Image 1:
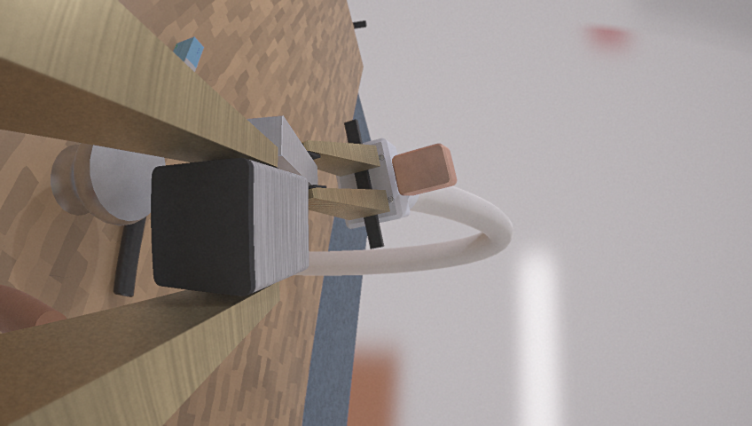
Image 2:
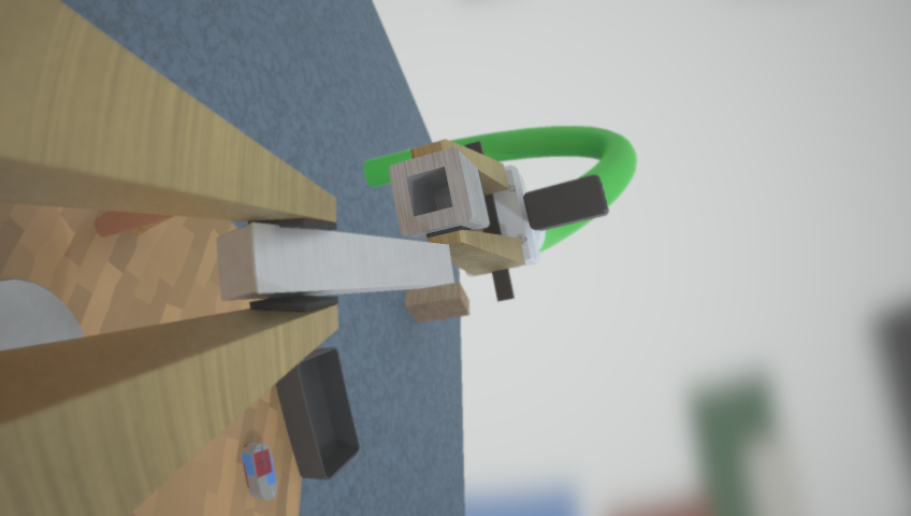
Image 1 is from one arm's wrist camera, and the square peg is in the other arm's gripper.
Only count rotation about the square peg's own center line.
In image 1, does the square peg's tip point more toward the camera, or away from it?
toward
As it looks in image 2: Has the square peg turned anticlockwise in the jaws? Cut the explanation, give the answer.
yes
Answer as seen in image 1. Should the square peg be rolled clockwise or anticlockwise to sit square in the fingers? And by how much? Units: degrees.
10° anticlockwise
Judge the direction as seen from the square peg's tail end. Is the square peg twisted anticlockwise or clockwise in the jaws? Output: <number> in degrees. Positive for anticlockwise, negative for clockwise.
10
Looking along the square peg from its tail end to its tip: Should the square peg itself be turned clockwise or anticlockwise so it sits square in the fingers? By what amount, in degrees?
10° clockwise
